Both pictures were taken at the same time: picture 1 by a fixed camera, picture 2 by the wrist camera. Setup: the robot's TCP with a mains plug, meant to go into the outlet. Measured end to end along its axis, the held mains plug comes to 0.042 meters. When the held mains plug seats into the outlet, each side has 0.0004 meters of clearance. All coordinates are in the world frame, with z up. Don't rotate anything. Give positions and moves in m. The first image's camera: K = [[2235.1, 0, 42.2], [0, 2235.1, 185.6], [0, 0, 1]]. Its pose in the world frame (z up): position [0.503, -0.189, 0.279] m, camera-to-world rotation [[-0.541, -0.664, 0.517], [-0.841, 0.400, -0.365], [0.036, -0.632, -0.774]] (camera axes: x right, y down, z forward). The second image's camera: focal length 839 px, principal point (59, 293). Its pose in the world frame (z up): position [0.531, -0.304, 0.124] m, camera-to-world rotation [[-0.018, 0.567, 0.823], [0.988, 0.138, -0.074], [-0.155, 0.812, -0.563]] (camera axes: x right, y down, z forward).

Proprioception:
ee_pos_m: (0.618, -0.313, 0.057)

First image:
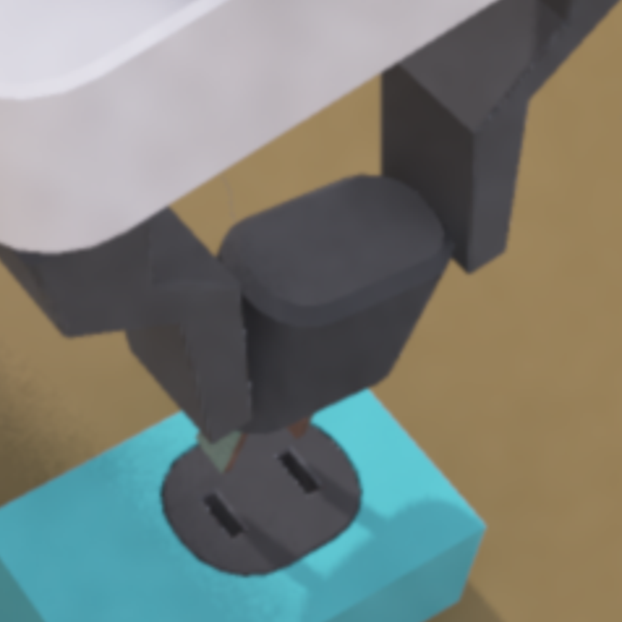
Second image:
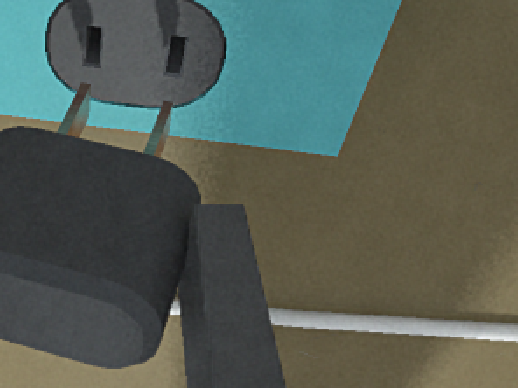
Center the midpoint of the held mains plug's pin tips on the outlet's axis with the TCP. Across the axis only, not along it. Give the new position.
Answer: (0.614, -0.313, 0.057)
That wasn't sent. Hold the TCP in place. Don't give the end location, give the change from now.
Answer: (0.000, 0.000, 0.000)
